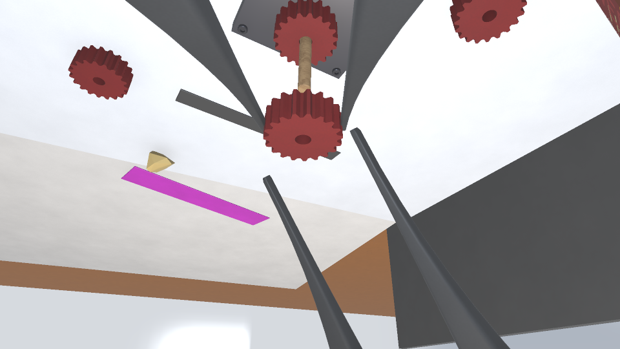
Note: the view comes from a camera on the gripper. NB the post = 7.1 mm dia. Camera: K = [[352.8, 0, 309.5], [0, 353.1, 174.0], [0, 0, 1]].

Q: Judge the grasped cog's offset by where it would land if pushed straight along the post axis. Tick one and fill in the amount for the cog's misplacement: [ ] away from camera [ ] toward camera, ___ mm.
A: Toward camera, 3.2 mm

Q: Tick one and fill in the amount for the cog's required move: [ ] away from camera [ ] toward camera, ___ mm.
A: Away from camera, 3.2 mm

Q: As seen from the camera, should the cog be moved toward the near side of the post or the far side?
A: far
